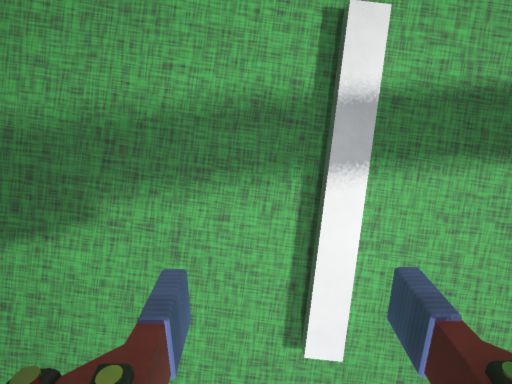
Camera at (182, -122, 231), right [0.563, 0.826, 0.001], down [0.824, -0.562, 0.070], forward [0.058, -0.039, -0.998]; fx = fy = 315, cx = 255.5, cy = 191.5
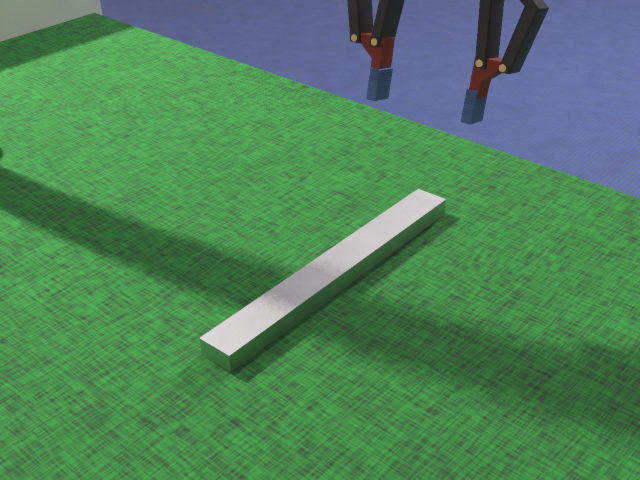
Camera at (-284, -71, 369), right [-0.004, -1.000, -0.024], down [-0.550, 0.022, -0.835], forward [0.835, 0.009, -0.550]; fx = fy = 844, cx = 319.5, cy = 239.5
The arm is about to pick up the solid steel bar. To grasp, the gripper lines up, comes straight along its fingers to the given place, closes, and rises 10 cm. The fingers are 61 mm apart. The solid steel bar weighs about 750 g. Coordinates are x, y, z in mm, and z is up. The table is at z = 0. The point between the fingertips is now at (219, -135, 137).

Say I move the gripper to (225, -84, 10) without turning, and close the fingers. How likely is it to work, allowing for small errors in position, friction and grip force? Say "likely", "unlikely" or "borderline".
borderline

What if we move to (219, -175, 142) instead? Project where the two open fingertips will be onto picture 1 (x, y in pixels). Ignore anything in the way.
(73, 377) and (281, 375)

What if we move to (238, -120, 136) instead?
(262, 315) and (459, 314)
